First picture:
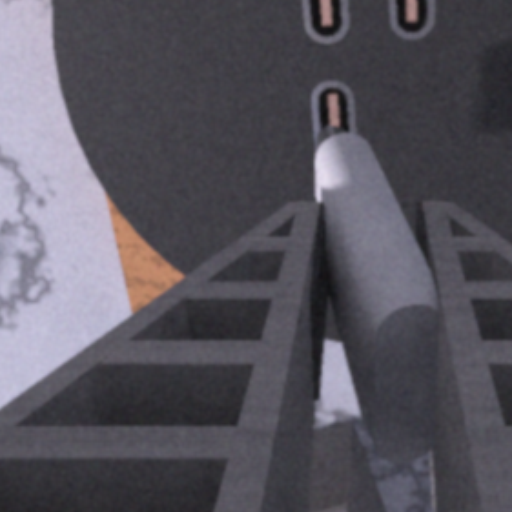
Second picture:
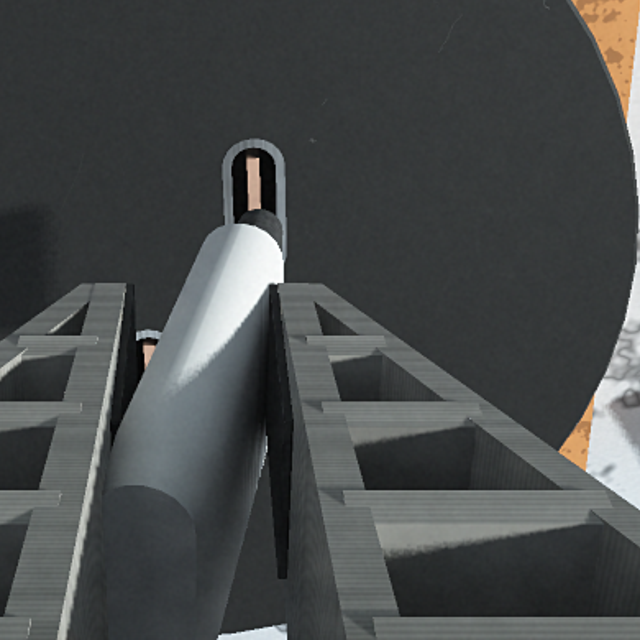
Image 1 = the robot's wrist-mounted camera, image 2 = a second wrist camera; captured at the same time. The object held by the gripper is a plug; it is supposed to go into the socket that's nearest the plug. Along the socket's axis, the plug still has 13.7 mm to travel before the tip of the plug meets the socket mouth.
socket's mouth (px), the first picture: x=334, y=130
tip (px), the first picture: x=331, y=171
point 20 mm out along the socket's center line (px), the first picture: x=328, y=193
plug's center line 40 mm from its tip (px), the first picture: x=401, y=366
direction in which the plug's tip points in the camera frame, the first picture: [-0.21, -0.41, 0.88]
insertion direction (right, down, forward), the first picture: [0.00, -0.42, 0.91]
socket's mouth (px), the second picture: x=254, y=210
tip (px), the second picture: x=259, y=275
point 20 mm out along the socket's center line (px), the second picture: x=264, y=309
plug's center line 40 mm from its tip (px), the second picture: x=157, y=571
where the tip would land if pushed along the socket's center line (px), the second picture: x=253, y=211
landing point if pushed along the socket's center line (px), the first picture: x=335, y=130
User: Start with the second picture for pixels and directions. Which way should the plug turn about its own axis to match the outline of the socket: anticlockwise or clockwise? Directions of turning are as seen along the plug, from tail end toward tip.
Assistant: anticlockwise
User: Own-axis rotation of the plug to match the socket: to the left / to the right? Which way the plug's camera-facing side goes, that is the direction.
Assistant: left
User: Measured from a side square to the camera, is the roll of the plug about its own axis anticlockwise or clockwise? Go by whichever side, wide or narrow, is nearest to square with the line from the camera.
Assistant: anticlockwise
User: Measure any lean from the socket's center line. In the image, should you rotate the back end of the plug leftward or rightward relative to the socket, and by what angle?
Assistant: Rightward, 12°
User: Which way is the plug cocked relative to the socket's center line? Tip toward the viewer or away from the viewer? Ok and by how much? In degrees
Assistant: away, 2°
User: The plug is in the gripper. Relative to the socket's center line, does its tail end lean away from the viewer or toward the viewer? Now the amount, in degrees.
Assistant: toward, 2°
